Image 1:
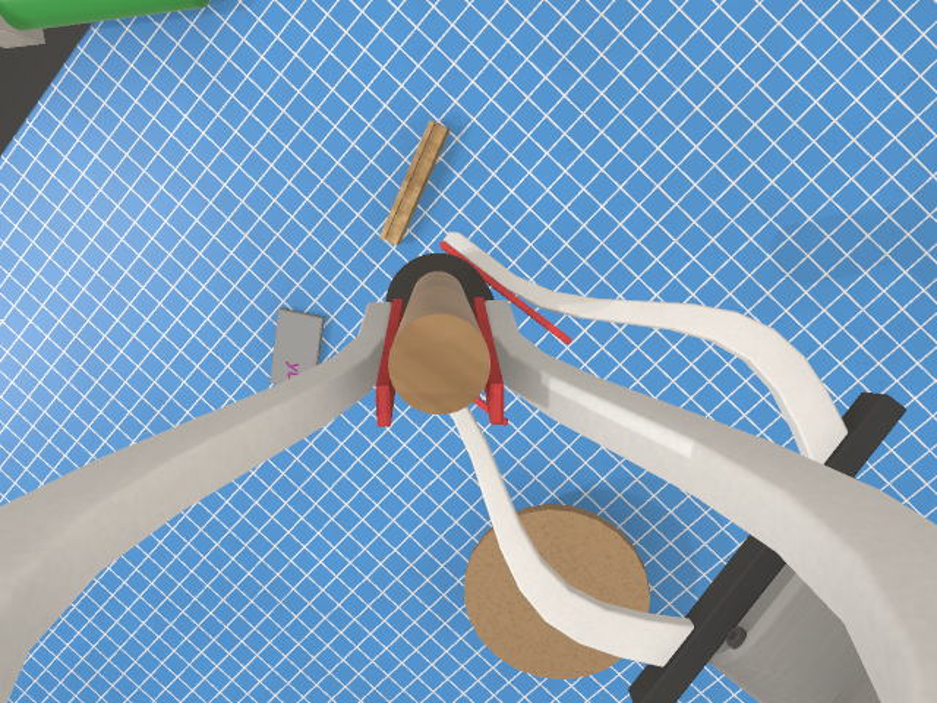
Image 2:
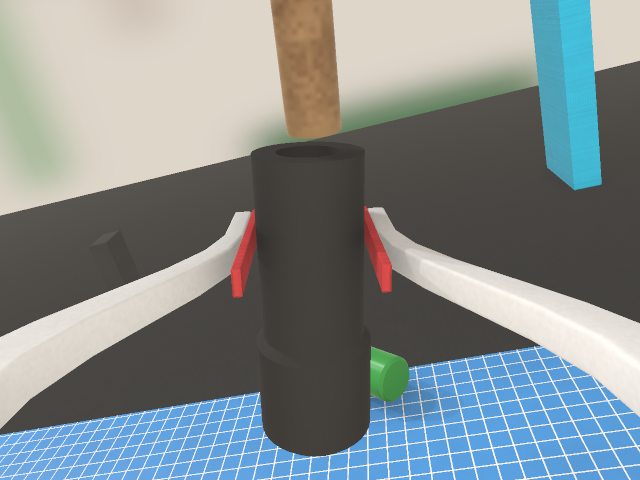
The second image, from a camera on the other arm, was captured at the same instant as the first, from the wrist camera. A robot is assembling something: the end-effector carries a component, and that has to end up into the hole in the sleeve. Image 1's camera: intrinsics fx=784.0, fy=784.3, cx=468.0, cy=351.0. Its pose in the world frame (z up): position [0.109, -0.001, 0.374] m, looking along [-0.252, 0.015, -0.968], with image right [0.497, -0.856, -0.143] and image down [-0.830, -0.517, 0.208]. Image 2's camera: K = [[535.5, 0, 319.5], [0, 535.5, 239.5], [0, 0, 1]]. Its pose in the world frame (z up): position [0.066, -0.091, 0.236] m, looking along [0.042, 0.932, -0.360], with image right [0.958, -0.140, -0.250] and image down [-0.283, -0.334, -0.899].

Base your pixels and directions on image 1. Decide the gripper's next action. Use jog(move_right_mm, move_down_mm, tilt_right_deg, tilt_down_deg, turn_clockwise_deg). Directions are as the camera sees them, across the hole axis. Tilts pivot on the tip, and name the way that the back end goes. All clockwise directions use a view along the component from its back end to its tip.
jog(-0.3, 1.5, -4, -8, 0)
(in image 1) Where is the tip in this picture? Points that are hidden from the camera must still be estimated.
[438, 297]
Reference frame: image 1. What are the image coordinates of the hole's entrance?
[438, 305]
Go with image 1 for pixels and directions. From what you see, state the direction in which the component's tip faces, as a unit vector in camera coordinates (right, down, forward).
[-0.04, -0.16, 0.99]
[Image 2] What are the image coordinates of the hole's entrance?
[307, 151]
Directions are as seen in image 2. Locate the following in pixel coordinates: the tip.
[314, 130]
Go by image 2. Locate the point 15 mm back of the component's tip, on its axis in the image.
[306, 48]
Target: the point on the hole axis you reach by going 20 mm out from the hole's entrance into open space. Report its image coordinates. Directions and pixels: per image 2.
[304, 40]
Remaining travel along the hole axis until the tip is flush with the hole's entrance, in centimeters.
0.39 cm
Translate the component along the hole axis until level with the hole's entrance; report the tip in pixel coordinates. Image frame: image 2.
[314, 150]
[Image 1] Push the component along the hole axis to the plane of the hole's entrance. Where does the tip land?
[439, 298]
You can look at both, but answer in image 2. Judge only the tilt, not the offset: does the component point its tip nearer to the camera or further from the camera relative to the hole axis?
further
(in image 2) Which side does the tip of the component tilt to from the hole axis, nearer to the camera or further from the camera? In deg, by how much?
further, 8°
